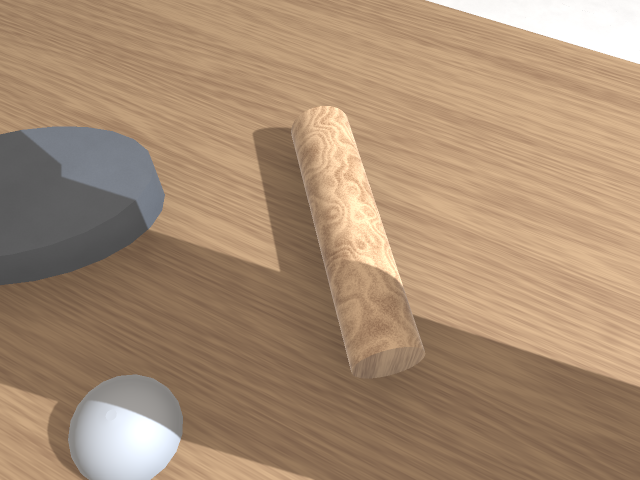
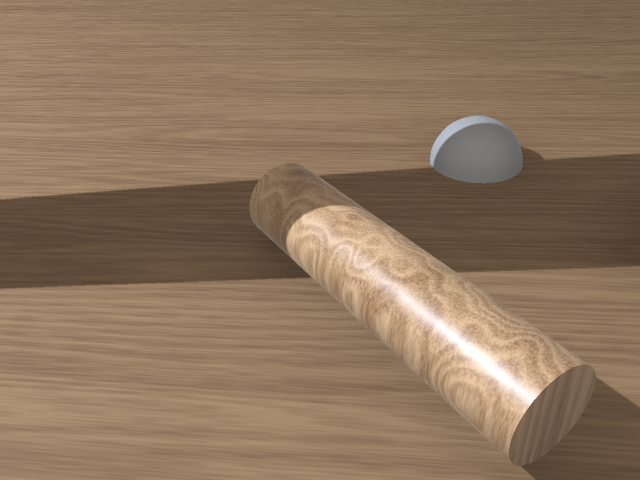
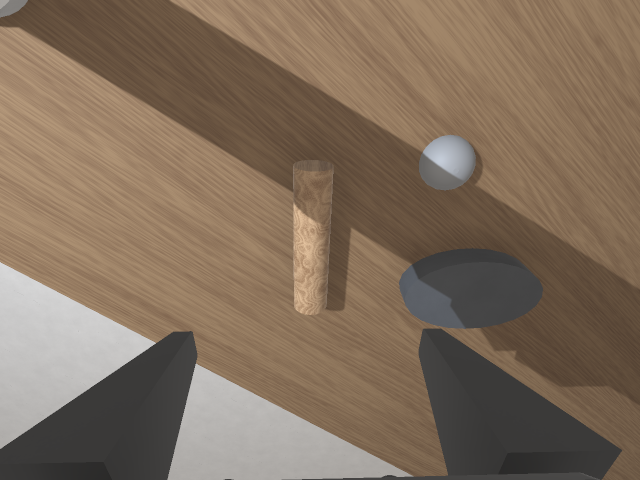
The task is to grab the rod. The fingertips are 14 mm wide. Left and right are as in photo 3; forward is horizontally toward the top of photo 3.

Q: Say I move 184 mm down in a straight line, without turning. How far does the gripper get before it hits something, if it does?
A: All the way
